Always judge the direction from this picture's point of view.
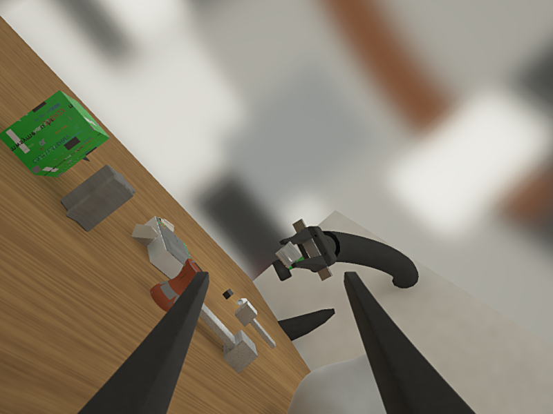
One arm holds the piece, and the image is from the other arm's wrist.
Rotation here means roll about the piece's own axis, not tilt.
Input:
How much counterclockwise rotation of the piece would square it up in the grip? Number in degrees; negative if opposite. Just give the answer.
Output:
-14
